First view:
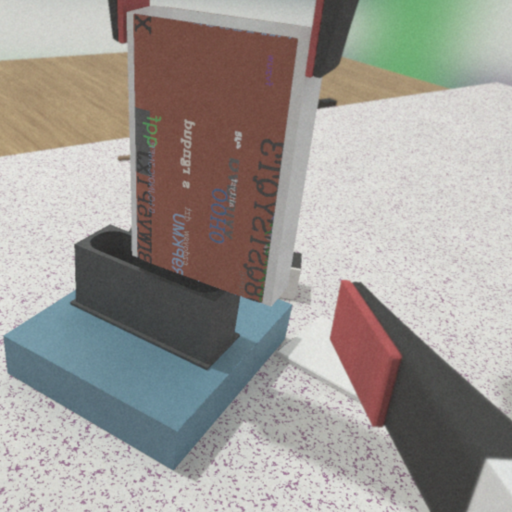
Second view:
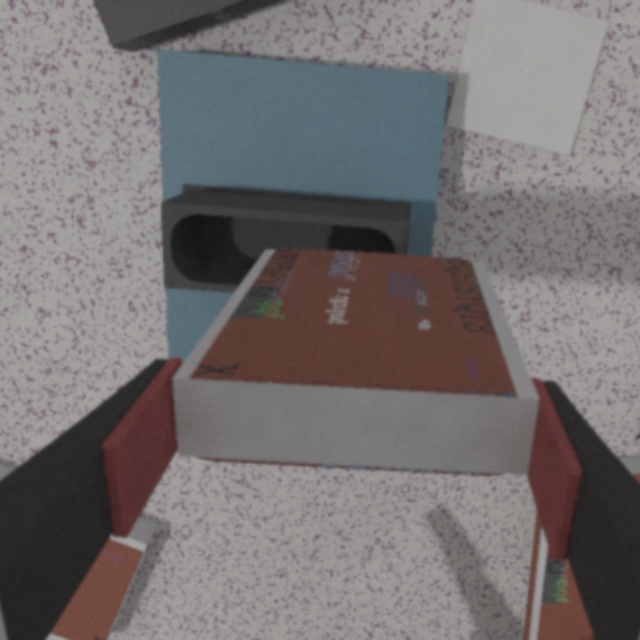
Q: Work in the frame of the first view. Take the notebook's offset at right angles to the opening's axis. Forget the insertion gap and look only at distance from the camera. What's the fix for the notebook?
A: Move it away from the camera.
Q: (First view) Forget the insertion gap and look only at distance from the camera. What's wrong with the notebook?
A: Too close to the camera.
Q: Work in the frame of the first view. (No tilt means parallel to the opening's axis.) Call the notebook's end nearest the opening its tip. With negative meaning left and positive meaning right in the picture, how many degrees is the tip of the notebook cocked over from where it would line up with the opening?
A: 3°
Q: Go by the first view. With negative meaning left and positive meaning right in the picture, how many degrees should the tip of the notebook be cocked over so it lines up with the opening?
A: -3°
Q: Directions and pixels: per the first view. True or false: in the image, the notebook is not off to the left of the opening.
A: True
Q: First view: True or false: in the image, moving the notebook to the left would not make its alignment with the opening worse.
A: True
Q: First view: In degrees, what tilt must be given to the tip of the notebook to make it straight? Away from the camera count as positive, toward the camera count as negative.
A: -2°
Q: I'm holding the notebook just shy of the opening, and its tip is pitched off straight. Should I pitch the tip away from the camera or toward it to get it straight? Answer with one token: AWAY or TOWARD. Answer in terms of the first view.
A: TOWARD
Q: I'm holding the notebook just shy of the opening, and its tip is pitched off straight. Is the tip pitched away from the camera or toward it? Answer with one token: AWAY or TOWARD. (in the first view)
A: AWAY
